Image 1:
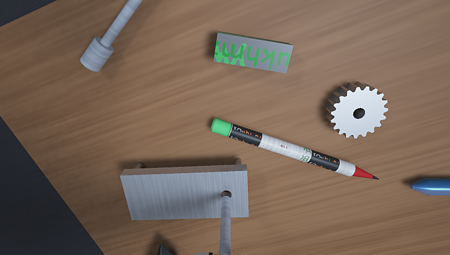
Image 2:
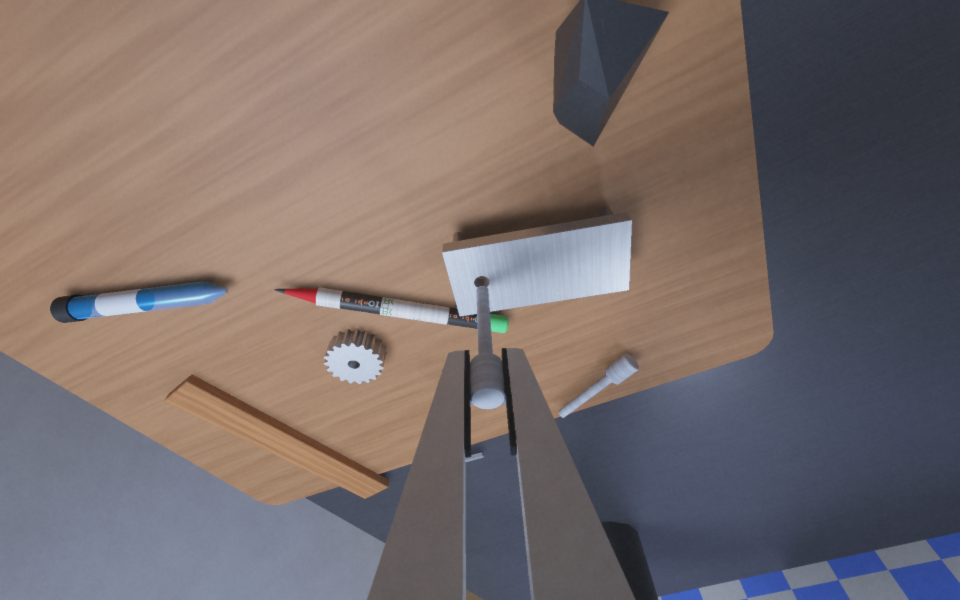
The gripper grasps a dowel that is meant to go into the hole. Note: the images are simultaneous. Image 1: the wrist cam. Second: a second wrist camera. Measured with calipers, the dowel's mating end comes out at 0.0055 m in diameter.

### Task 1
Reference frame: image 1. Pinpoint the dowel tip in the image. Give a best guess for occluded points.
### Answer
x=226, y=199

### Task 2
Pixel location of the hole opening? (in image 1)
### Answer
x=226, y=194

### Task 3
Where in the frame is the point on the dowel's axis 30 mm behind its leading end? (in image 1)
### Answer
x=225, y=238

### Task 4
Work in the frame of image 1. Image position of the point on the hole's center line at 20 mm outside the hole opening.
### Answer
x=225, y=217

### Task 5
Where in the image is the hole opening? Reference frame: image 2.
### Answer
x=481, y=282

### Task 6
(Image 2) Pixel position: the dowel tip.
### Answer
x=482, y=290

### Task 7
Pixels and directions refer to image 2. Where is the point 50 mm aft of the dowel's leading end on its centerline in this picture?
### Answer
x=486, y=376

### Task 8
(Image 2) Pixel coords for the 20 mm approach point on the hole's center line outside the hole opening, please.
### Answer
x=483, y=310

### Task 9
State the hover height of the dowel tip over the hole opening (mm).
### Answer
5.3 mm

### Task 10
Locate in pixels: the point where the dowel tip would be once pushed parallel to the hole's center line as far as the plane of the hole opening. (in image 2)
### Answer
x=482, y=283

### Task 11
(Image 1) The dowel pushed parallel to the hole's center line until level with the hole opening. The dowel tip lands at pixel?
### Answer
x=226, y=194

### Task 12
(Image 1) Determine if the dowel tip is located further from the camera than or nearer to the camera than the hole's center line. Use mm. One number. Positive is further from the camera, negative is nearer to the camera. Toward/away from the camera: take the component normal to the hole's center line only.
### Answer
-0.7
